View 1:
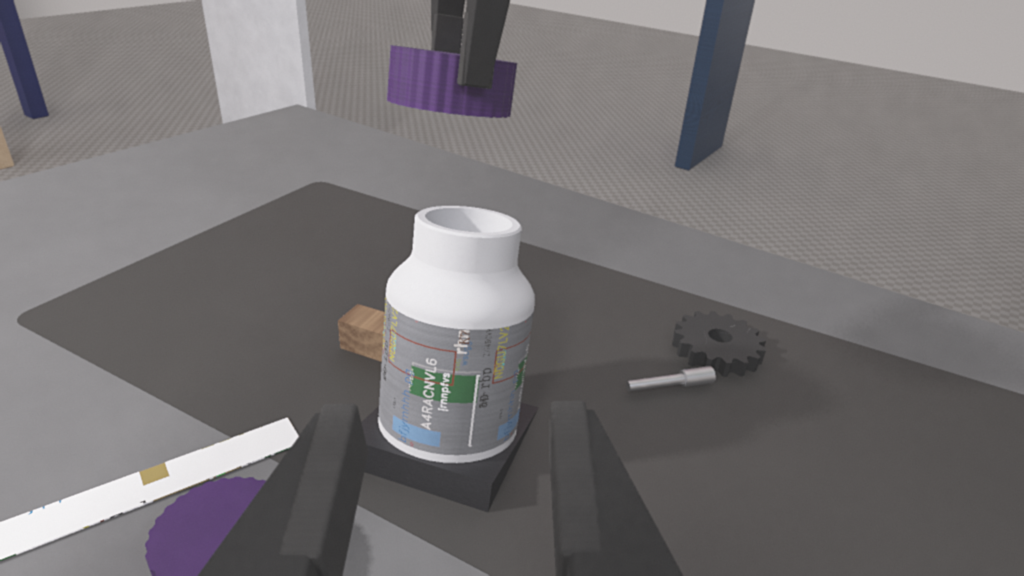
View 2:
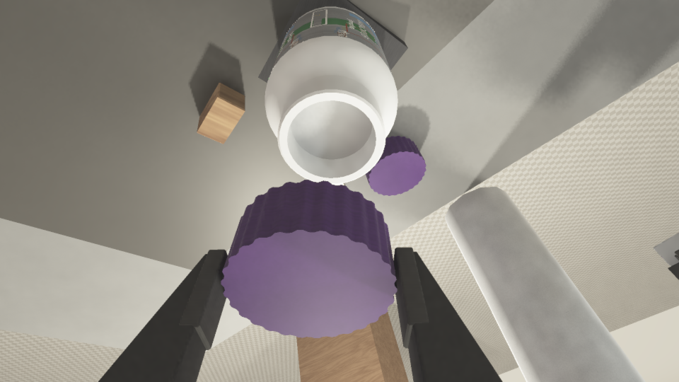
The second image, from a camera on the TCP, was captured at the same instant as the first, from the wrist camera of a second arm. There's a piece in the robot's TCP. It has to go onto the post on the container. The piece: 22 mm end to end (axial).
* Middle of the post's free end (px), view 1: (469, 219)
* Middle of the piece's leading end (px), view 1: (449, 107)
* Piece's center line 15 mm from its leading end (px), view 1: (453, 70)
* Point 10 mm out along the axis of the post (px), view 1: (471, 197)
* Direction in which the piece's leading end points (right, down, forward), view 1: [-0.13, 0.94, 0.32]
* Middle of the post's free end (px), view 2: (331, 142)
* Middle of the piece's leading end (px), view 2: (314, 240)
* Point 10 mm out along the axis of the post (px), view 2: (331, 155)
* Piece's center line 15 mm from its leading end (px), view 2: (311, 274)
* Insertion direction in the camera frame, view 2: [-0.02, -0.63, 0.78]
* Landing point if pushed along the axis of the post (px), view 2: (318, 164)
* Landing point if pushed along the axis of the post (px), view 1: (440, 214)
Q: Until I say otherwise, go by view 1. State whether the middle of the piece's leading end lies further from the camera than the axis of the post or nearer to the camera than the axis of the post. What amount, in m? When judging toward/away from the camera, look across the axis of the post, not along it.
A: 0.004 m further
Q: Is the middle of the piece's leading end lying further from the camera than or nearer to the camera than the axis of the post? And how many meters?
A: 0.004 m further
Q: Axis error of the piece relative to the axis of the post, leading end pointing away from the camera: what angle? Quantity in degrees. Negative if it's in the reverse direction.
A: -1
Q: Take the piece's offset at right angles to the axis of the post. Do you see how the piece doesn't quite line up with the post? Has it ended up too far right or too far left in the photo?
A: It's ended up too far left.
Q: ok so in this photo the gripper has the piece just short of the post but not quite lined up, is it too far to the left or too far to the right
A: too far to the left
